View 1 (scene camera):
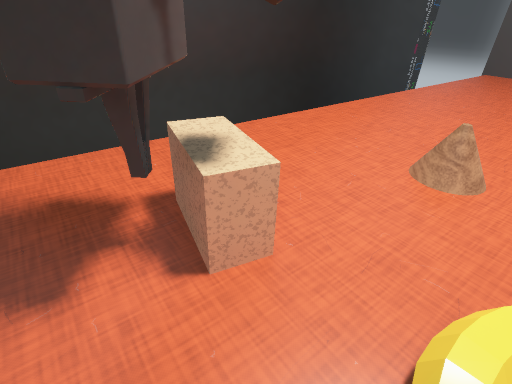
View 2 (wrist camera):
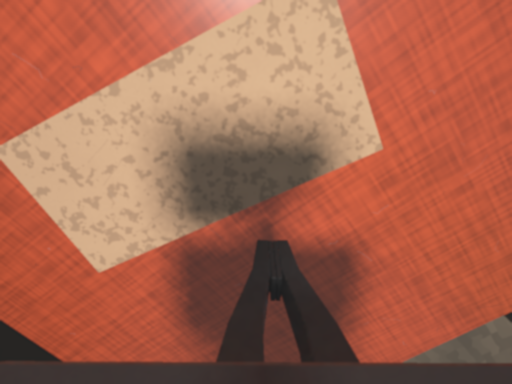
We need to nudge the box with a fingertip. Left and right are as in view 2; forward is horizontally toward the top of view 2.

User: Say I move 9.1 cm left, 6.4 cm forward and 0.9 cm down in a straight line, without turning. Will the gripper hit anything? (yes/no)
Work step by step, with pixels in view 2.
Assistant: Path of the gripper's tip: [271, 250] to [11, 83]
Height above the table: 6.1 cm to 5.2 cm
After 2.4 cm, a finger hits the box at [193, 231].
Answer: yes
